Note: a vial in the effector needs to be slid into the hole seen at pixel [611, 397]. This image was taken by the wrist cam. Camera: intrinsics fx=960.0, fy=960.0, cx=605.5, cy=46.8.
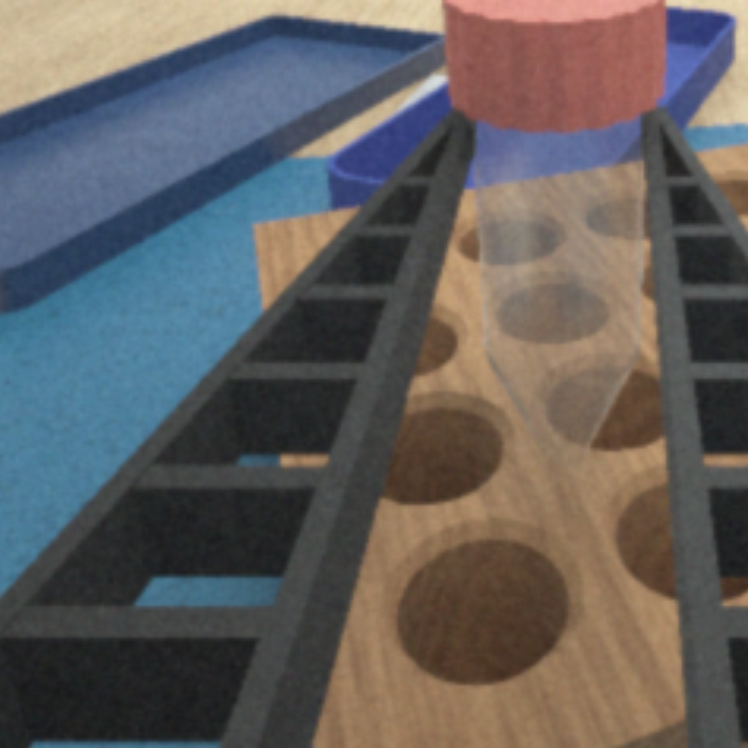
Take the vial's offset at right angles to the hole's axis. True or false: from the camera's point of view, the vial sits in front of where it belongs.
True
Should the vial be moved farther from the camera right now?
Yes
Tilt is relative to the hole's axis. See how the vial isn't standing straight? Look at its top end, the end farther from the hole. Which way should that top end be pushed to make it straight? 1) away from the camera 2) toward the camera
1
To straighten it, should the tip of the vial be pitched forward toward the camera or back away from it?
The tip should be pitched forward toward the camera.
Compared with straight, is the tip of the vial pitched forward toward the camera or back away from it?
The tip is pitched back away from the camera.
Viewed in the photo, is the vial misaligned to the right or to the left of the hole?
Left
